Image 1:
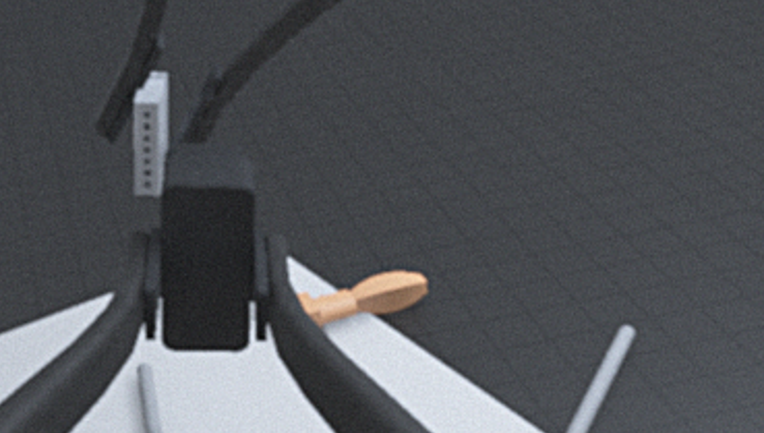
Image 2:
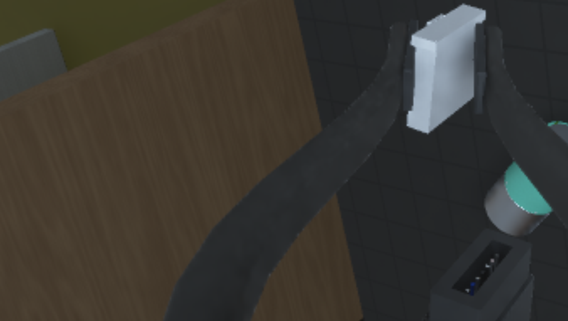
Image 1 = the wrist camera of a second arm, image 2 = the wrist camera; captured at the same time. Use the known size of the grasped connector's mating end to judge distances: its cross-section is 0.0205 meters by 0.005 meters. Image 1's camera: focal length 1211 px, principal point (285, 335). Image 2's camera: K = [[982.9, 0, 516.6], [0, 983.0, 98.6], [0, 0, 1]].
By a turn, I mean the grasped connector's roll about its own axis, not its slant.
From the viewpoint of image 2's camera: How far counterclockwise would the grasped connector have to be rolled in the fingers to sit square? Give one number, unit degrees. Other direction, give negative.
27
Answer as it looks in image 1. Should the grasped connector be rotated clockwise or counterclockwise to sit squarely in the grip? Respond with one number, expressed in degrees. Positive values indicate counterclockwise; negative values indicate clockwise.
-27
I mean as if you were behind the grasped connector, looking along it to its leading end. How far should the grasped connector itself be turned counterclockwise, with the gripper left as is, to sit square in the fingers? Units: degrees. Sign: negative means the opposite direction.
27
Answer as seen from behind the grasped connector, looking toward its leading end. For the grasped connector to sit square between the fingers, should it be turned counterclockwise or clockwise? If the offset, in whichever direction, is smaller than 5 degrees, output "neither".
counterclockwise
